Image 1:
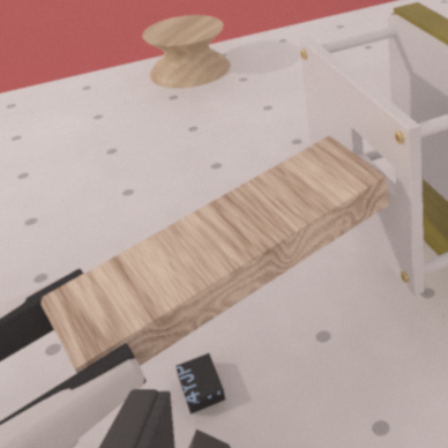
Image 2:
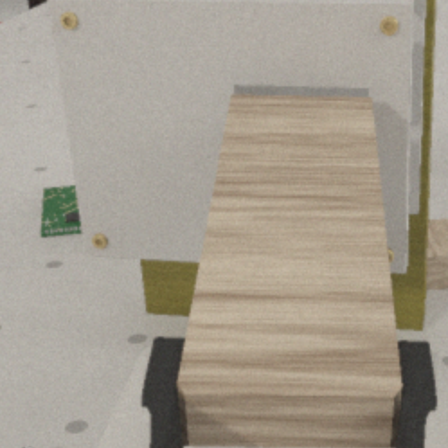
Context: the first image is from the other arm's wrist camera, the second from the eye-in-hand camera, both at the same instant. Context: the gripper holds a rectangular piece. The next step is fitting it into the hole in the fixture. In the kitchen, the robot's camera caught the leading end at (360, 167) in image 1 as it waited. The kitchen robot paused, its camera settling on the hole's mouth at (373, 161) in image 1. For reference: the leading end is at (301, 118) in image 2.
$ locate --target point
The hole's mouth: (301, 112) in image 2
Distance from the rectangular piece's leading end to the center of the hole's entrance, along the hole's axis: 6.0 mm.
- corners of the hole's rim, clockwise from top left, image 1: (351, 126), (395, 168), (396, 199), (353, 156)
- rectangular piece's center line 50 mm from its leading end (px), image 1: (247, 235)
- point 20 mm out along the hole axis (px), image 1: (325, 177)
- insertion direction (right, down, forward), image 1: [0.88, -0.25, 0.39]
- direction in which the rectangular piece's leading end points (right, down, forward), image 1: [0.78, -0.43, 0.45]
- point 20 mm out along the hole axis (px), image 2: (286, 136)
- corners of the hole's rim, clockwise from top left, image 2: (233, 84), (368, 88), (368, 140), (236, 136)
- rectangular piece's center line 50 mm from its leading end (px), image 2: (297, 216)
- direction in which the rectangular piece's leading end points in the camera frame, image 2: [0.00, -0.59, 0.81]
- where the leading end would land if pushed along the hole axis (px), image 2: (305, 112)
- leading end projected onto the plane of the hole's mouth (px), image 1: (374, 162)

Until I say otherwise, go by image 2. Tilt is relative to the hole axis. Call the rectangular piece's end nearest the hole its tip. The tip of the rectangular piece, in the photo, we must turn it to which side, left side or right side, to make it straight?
right

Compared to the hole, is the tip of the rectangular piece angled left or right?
Left.

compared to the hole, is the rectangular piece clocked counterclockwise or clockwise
clockwise

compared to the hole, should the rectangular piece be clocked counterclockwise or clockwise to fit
counterclockwise

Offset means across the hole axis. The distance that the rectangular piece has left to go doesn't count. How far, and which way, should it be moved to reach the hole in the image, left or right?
1.2 mm left

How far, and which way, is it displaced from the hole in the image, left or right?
1.2 mm right

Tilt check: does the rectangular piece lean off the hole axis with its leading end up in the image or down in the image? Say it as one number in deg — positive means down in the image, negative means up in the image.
-7
